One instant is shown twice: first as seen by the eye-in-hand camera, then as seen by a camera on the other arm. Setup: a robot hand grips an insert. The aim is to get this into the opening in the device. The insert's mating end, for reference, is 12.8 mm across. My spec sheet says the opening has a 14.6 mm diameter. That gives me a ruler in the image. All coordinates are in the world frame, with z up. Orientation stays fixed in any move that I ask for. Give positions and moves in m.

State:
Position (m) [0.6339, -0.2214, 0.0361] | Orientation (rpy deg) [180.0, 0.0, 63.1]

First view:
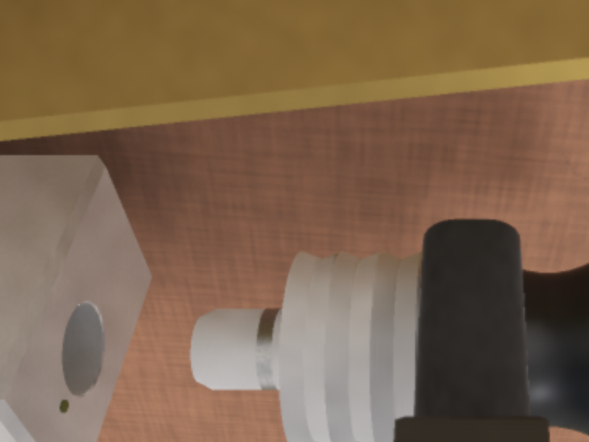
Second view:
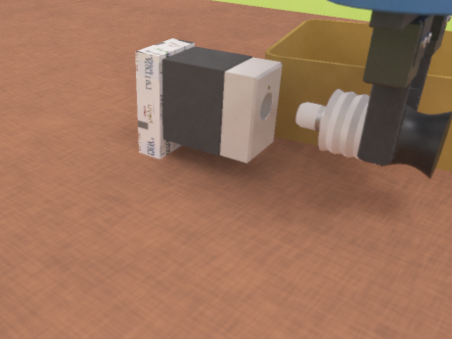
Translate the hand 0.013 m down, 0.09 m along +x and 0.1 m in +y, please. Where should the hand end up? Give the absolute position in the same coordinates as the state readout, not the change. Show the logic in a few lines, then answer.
Now at [0.6339, -0.2214, 0.0361]
Move by [0.0900, 0.1000, -0.0130]
x: 0.6339 + 0.0900 = 0.7239
y: -0.2214 + 0.1000 = -0.1214
z: 0.0361 - 0.0130 = 0.0231
Answer: [0.7239, -0.1214, 0.0231]
